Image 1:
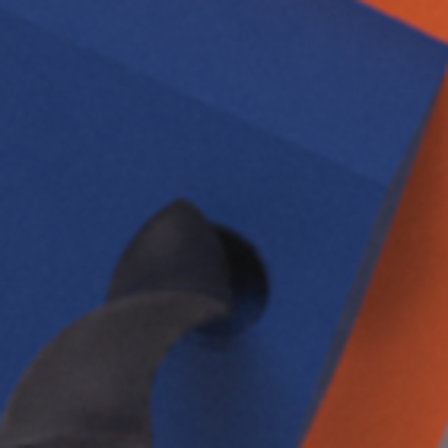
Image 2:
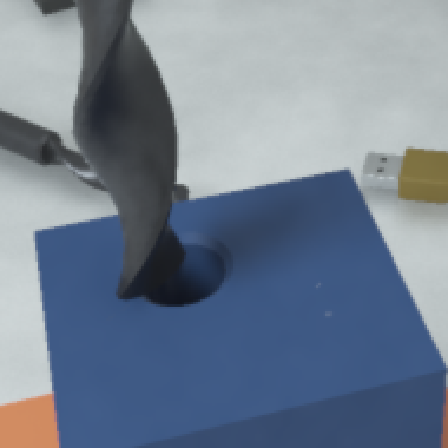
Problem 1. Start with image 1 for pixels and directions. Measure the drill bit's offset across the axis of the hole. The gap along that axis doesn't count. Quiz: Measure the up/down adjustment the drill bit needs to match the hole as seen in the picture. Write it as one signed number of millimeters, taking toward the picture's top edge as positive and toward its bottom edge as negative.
-4 mm
